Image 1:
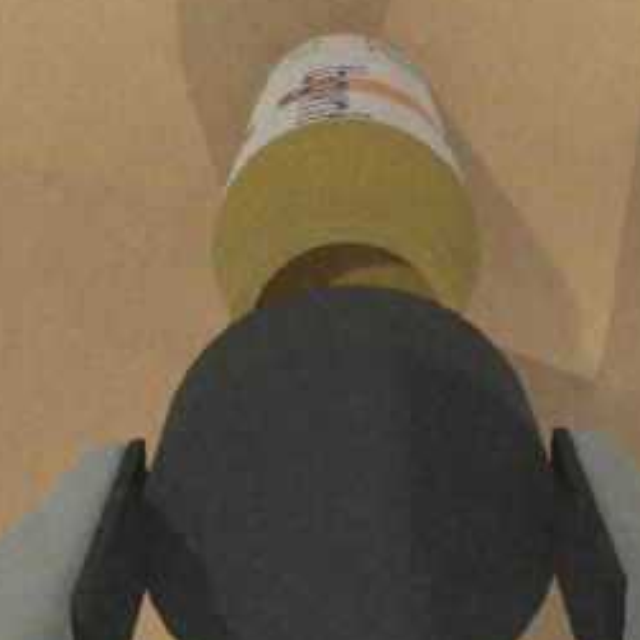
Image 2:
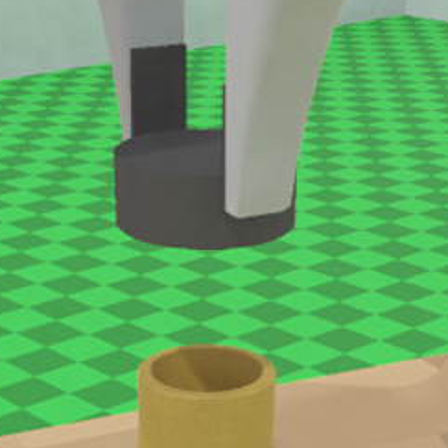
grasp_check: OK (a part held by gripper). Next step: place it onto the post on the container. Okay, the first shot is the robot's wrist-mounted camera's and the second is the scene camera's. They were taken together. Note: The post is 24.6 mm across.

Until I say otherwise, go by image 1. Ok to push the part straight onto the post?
Yes. It's lined up and straight, so push it straight on.
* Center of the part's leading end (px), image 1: [351, 458]
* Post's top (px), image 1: [348, 334]
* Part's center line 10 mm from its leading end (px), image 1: [352, 524]
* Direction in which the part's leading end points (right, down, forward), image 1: [-0.07, -0.29, 0.95]
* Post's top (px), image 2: [206, 369]
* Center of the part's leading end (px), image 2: [205, 222]
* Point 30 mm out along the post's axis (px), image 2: [207, 202]
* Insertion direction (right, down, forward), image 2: [-0.01, 0.88, 0.47]
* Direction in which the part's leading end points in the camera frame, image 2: [-0.01, 0.88, 0.47]
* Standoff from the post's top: 26.5 mm
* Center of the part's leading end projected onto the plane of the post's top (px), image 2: [205, 369]
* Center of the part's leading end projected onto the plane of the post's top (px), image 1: [349, 332]
